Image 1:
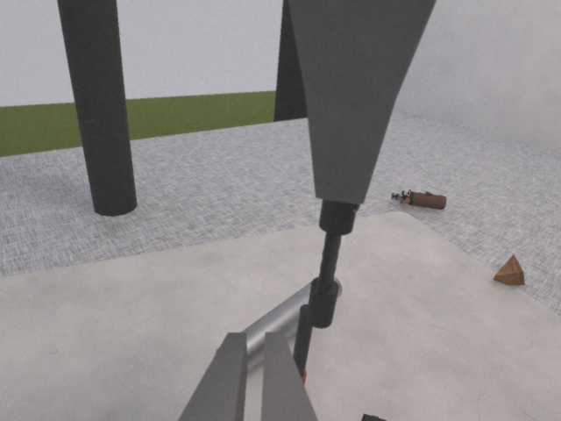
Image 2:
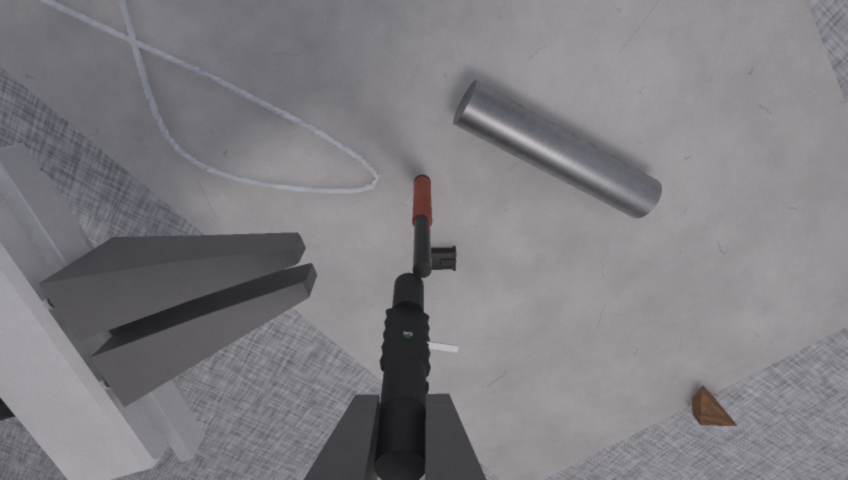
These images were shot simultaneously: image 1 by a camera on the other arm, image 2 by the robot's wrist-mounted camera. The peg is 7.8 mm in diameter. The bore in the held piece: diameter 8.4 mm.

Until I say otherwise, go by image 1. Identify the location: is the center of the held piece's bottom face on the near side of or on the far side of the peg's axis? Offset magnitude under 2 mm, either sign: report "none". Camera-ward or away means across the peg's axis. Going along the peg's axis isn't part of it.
Near side

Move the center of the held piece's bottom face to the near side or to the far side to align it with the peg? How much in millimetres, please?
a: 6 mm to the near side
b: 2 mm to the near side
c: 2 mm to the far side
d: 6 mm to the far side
d

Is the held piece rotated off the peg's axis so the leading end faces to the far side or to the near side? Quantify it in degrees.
0°

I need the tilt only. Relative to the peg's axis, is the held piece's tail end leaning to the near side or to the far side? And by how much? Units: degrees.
0°

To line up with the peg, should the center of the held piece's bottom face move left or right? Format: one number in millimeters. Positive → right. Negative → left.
-6
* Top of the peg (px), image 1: [307, 309]
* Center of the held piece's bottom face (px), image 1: [319, 319]
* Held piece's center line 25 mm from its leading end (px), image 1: [326, 276]
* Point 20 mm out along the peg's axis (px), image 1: [313, 277]
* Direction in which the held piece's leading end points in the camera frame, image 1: [-0.08, 0.88, 0.47]
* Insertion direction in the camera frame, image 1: [-0.09, 0.87, 0.48]
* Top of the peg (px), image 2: [422, 270]
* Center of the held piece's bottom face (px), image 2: [409, 284]
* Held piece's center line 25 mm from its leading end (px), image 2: [407, 322]
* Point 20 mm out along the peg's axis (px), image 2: [422, 298]
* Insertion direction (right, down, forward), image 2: [-0.02, -0.46, 0.89]
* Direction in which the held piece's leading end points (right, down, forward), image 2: [-0.02, -0.46, 0.89]
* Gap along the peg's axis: 1 mm
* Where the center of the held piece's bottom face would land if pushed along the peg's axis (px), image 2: [409, 283]
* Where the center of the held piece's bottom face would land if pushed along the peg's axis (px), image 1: [318, 321]
